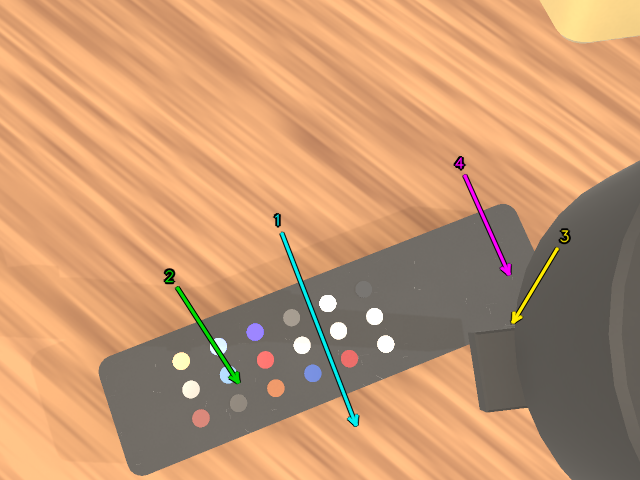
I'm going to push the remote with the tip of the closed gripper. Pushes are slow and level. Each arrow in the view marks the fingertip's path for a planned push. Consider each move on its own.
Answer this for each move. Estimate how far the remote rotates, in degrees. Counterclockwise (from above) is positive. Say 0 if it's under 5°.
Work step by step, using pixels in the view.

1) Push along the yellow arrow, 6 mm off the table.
Center of mass: (329, 334)
Path: (557, 248) to (513, 321)
Looking along the push, its line passes 64 mm left of the center of mass.
Pushing on the left turns it clockwise.
Answer: -10

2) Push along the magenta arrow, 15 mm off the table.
Center of mass: (329, 334)
Path: (465, 175) to (508, 273)
Looking along the push, its line passes 81 mm left of the center of mass.
Pushing on the left turns it clockwise.
Answer: -16
